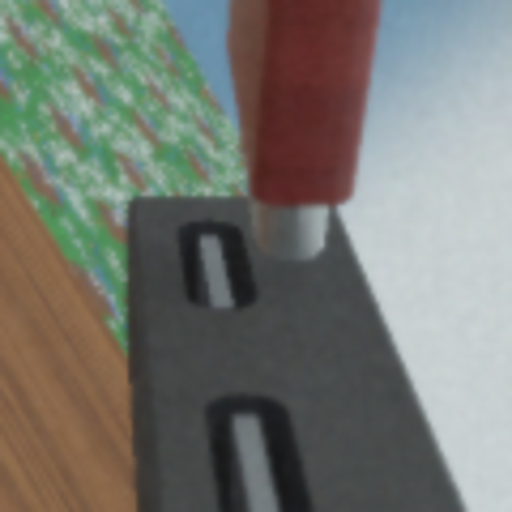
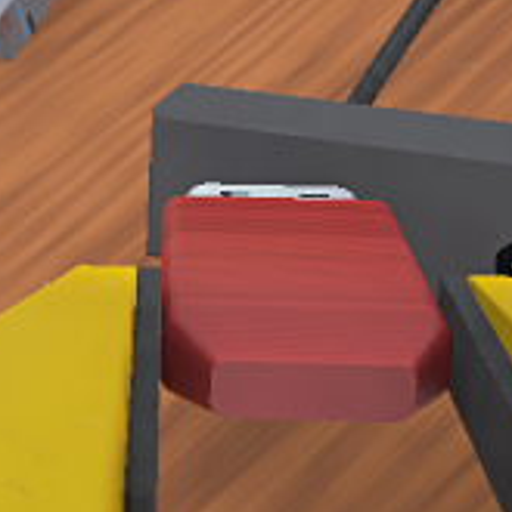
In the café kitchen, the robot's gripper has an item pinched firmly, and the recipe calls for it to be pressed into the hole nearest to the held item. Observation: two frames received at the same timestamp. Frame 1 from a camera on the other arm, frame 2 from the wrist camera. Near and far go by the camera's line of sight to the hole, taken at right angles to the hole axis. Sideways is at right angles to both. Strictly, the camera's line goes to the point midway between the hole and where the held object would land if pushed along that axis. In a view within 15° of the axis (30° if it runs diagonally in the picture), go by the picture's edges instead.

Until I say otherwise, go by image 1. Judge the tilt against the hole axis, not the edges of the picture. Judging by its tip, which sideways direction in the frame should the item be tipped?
Right

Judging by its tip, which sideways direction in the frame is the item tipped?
Left

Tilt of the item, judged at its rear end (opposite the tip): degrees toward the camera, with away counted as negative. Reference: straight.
17°

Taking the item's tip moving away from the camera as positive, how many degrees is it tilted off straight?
17°

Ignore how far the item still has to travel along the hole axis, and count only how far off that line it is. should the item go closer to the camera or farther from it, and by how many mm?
closer to the camera, 0.9 mm

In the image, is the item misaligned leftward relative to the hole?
No
